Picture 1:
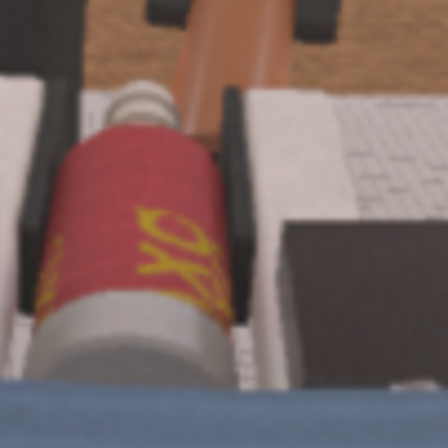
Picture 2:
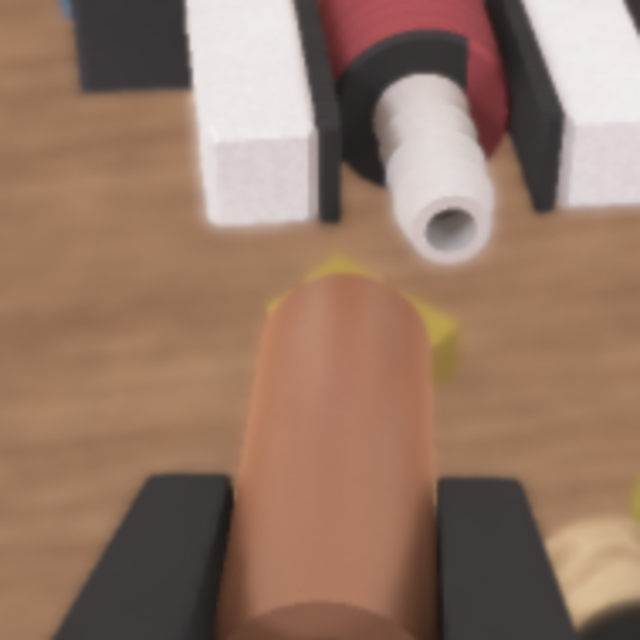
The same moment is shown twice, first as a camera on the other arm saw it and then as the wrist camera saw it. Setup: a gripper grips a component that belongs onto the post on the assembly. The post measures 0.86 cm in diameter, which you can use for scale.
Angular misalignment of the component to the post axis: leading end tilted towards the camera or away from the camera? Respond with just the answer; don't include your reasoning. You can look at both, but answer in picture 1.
away

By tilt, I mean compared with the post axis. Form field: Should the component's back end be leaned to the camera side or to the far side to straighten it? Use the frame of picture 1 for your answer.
The back end should be leaned 13° to the far side.

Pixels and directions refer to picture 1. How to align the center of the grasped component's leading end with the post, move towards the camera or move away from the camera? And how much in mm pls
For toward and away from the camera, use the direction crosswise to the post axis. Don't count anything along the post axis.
towards, 10.8 mm

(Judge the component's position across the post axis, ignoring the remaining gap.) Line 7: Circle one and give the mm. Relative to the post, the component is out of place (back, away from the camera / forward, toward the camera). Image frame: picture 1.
Back, away from the camera, 10.8 mm

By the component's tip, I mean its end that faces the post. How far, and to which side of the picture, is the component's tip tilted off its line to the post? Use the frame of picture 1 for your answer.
9° to the left
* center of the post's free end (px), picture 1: x=143, y=107
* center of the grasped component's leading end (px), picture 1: x=215, y=179
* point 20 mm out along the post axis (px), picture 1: x=146, y=32
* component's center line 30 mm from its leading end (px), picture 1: x=241, y=25
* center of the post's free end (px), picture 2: x=451, y=230
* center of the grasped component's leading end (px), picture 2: x=345, y=351
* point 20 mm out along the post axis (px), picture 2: x=491, y=383
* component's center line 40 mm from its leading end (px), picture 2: x=328, y=608
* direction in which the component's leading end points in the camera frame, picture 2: [0.01, -0.51, 0.86]
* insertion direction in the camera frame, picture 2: [-0.13, -0.69, 0.72]
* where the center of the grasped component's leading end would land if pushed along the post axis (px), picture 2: x=343, y=336
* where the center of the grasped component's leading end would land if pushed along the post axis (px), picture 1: x=215, y=188
